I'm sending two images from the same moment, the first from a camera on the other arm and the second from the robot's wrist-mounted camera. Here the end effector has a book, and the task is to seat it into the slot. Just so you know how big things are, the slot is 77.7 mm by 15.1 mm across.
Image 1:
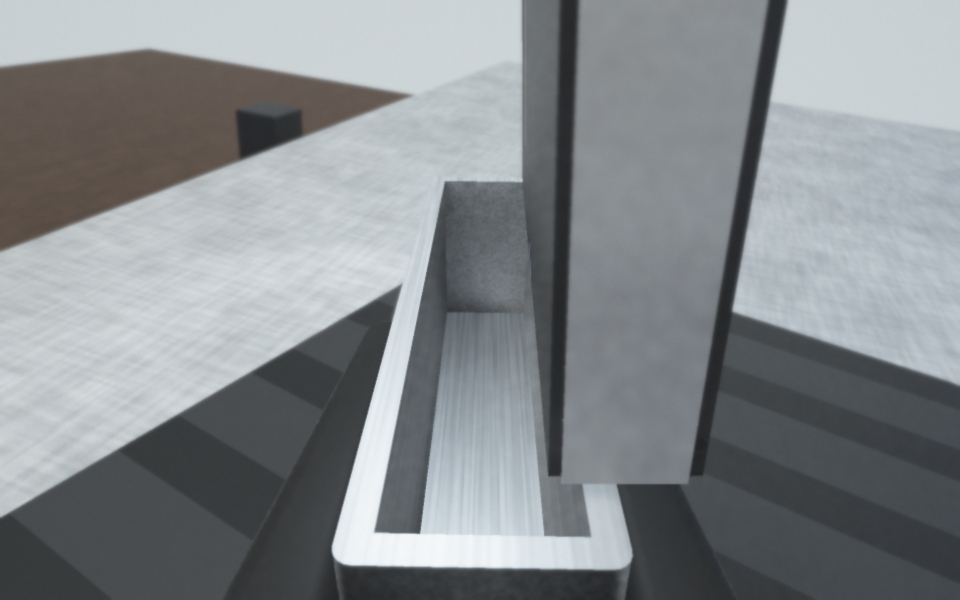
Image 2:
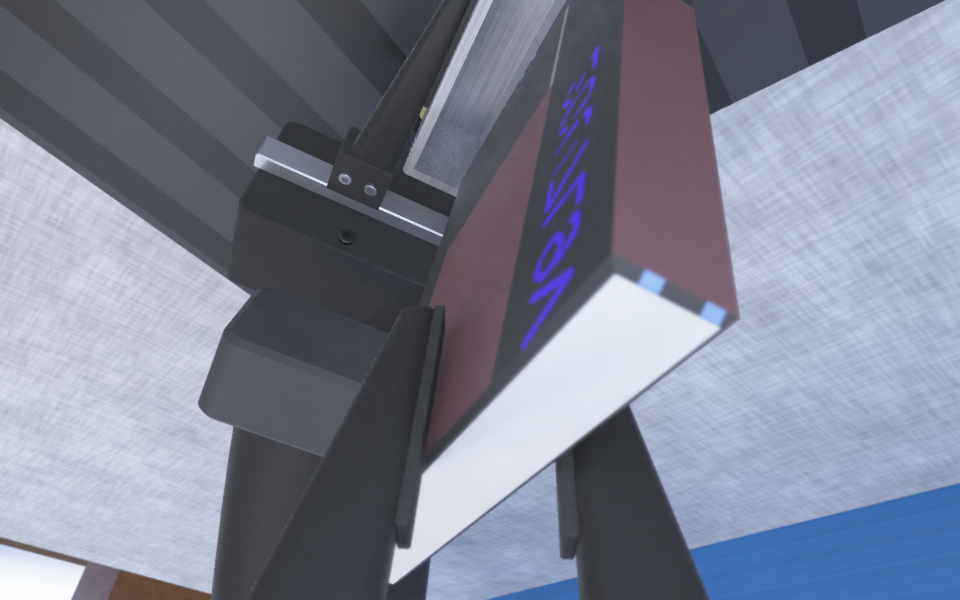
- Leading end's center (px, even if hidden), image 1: (574, 269)
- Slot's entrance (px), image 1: (485, 280)
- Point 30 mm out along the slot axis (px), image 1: (489, 14)
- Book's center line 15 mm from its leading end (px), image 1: (579, 151)
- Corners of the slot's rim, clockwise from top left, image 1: (444, 180), (530, 181), (591, 537), (373, 533)
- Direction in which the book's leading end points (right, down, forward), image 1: [0.03, 0.88, 0.47]
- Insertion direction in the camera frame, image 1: [-0.01, 0.88, 0.48]
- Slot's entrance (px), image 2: (504, 57)
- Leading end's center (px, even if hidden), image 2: (552, 73)
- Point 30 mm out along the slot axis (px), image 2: (485, 130)
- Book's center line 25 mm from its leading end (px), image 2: (540, 130)
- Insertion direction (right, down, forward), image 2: [0.14, -0.72, 0.68]
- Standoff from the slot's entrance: 0.6 mm
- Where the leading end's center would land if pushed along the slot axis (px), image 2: (552, 71)
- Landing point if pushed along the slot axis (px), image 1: (574, 273)
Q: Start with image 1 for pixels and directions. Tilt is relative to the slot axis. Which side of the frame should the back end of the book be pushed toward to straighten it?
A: Right
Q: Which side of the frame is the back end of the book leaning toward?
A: Left
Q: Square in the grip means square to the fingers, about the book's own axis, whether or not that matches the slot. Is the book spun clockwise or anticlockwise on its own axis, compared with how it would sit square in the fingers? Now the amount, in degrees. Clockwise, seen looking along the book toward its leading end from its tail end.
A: 25 degrees clockwise
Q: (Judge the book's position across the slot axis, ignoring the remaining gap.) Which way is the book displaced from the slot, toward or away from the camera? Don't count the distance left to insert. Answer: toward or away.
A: away
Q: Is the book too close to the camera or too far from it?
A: Too far
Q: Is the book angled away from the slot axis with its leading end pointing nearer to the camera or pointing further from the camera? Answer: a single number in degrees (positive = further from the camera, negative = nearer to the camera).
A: 0
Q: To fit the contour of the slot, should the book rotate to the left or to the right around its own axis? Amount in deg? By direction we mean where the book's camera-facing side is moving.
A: 1 degree right
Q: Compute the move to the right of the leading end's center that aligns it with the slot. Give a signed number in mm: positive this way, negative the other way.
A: -10.9
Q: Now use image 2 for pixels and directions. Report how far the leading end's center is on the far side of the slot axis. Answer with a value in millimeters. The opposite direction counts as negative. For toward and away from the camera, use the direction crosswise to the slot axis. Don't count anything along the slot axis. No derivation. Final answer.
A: 1.1
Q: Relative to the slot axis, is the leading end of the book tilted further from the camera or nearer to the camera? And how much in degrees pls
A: 1 degree further
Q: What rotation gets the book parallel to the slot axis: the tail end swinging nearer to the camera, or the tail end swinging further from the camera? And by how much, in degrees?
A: 1 degree further
